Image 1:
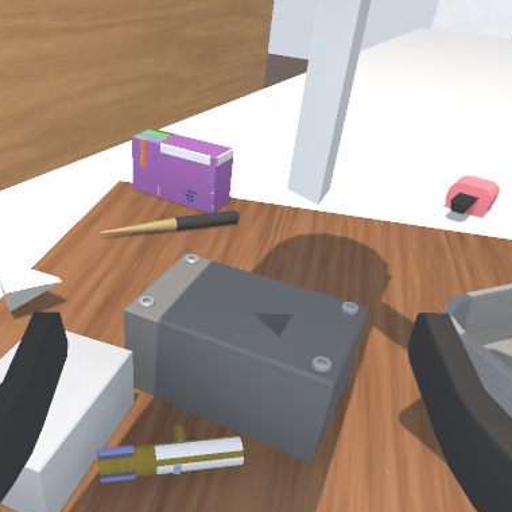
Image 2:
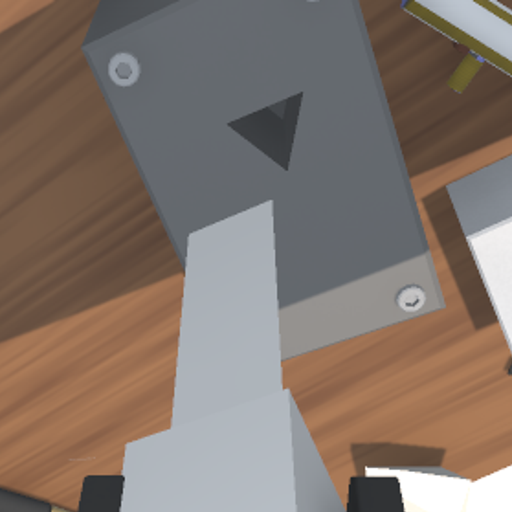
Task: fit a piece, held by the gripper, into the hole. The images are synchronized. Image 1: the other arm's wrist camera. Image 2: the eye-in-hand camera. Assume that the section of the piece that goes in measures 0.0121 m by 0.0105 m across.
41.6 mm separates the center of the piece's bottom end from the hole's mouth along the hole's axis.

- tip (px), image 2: (239, 239)
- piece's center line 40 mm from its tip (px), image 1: (344, 29)
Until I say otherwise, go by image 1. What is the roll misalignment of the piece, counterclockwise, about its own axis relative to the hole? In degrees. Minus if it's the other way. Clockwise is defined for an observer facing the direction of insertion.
+2
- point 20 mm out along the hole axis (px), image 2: (275, 177)
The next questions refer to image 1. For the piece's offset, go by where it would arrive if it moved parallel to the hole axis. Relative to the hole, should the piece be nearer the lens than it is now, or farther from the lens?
Nearer
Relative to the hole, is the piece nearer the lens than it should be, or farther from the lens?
Farther
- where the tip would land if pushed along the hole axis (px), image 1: (287, 315)
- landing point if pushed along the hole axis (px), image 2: (240, 127)
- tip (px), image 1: (311, 194)
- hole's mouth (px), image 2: (272, 129)
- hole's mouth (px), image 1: (274, 320)
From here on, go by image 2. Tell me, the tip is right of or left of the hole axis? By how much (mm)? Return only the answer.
left, 5 mm
